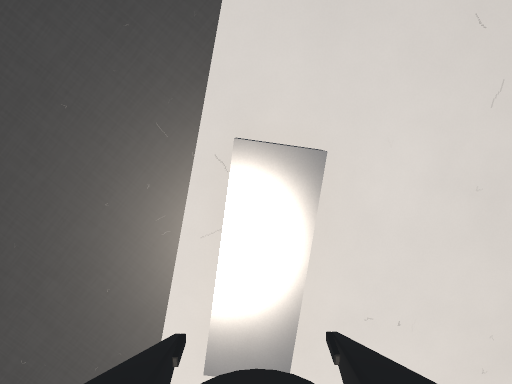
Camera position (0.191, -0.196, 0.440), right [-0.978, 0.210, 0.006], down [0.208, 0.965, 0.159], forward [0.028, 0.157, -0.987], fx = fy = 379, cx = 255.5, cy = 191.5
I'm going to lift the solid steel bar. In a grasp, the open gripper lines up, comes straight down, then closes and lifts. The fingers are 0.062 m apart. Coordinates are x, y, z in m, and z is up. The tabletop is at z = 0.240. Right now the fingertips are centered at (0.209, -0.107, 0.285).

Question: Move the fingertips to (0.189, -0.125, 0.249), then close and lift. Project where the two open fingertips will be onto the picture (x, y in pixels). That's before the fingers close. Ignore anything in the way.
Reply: (227, 262) and (344, 260)

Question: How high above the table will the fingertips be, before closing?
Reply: 0.009 m

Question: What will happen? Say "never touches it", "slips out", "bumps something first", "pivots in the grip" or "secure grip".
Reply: bumps something first

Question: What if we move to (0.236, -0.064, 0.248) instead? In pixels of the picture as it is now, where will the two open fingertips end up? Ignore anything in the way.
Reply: (169, 382) and (280, 380)

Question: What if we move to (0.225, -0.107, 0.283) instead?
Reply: (154, 344) and (292, 342)

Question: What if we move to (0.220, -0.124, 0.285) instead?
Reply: (152, 308) and (294, 306)

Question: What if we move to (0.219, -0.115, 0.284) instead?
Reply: (160, 325) and (300, 323)

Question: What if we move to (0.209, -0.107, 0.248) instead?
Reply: (198, 300) and (313, 299)
